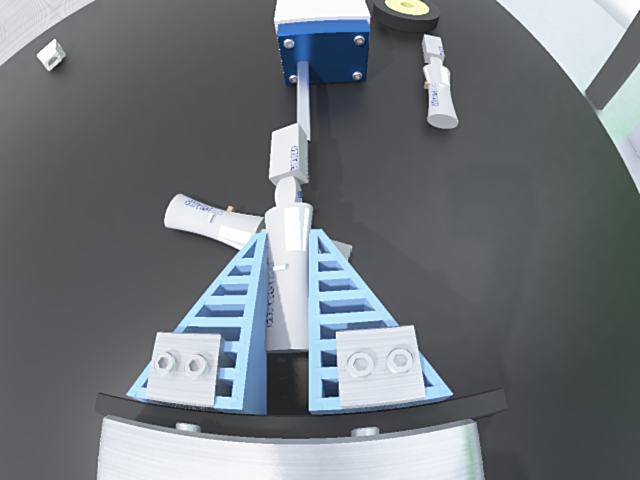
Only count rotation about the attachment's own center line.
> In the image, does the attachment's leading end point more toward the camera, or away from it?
Away

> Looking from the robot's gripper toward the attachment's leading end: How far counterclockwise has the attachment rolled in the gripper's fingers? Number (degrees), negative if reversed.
19.3

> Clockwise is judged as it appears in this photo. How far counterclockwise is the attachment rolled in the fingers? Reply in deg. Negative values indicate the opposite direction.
19.3
